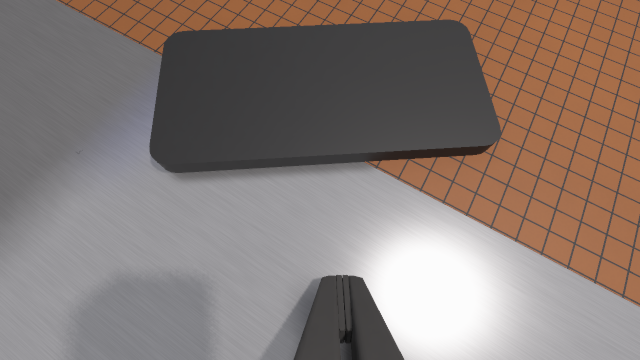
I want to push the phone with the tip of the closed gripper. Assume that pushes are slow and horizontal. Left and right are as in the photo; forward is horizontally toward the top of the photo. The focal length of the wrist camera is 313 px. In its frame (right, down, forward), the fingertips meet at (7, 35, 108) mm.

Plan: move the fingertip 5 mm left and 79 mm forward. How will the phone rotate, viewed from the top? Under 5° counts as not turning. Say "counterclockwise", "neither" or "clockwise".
neither

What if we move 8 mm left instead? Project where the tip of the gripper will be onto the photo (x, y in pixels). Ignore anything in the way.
(319, 282)
